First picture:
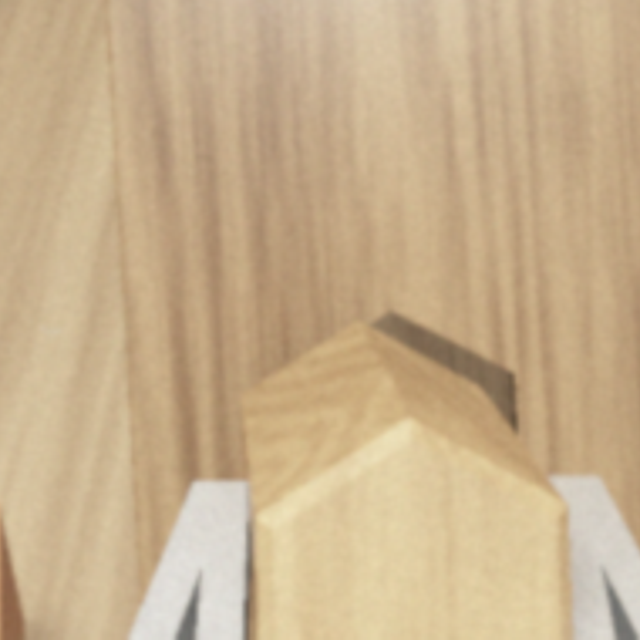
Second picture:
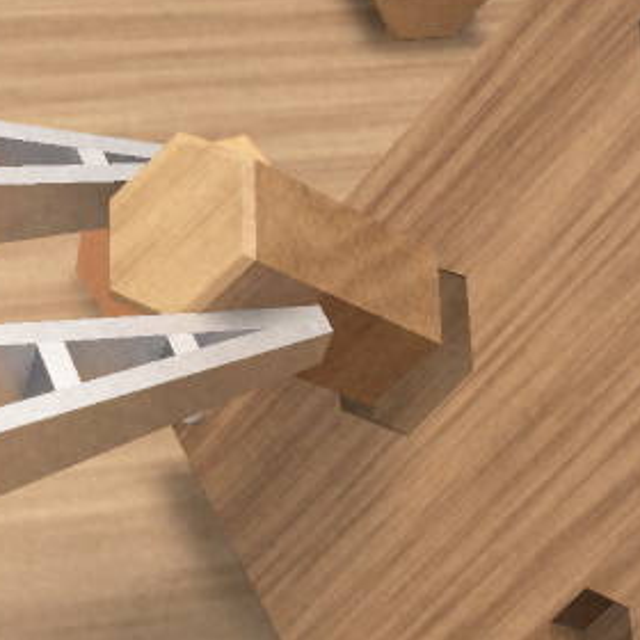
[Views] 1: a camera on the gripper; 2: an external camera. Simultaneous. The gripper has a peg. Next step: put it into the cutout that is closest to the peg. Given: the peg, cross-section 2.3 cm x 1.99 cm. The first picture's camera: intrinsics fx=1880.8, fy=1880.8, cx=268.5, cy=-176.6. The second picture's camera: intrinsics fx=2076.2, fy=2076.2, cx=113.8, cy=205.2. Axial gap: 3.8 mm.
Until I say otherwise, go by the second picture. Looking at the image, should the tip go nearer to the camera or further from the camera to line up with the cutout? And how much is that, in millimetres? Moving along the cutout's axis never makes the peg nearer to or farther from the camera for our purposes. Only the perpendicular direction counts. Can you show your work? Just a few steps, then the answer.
The second picture: tip at (372, 315), cutout at (402, 344)
The first picture: tip at (361, 460), cutout at (399, 447)
Let g be the gap along the axis, d the offset away from the second picture's camera, and s the offset downward in the second picture
s ≈ -2.0 mm
In the second picture it looks 4.5 mm out along the axis: 0.67 g + 0.74 d = 4.5
In the first picture it looks -3.3 mm across the axis (right is positive): -0.89 d + 0.46 s = -3.3
Solving: g = 3.8 mm, d = 2.7 mm
Answer: Nearer, 2.7 mm
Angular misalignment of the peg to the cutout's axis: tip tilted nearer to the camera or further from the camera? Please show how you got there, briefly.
If it were straight, the peg would be seen about 43° from end-on
It's seen about 36° from end-on
Its rear end leans 43 - 36 = 7° nearer to the camera, so its tip points further from the camera
Answer: Further
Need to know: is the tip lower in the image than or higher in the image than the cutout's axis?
Higher
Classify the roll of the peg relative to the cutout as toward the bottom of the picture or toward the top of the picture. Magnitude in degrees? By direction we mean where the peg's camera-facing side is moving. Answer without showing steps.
Down, 2 degrees
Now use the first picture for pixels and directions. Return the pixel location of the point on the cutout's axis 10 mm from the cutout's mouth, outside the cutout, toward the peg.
(404, 489)
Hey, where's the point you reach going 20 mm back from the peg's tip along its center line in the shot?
(386, 526)
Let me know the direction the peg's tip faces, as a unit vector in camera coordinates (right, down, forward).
[-0.04, 0.10, 0.99]
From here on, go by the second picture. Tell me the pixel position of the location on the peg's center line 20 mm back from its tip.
(276, 272)
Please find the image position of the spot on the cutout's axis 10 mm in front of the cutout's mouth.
(348, 325)
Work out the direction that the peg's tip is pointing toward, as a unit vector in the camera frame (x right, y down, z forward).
[0.63, 0.28, 0.72]
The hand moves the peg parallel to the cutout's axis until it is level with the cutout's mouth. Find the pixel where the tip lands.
(392, 323)
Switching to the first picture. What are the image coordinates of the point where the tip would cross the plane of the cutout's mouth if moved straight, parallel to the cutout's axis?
(361, 444)
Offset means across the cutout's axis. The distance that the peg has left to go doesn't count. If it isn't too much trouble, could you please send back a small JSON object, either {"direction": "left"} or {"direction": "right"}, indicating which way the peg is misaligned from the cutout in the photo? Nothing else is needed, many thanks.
{"direction": "left"}
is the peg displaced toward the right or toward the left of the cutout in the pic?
toward the left
